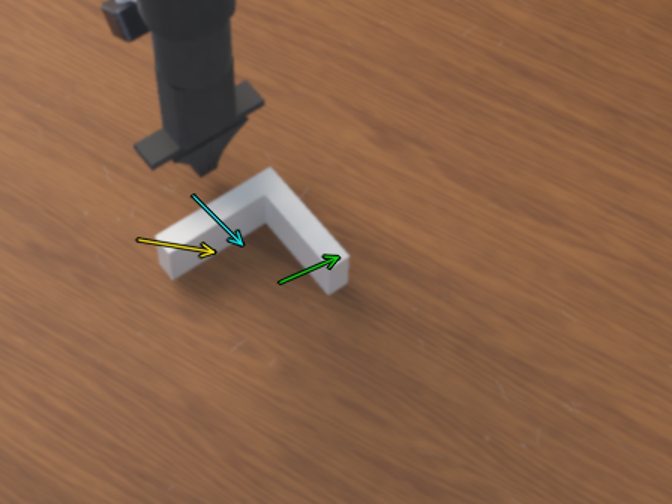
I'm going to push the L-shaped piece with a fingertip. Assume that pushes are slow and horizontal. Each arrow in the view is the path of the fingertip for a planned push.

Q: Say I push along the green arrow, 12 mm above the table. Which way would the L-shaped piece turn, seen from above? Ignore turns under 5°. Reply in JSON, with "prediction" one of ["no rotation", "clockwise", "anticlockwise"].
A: {"prediction": "anticlockwise"}
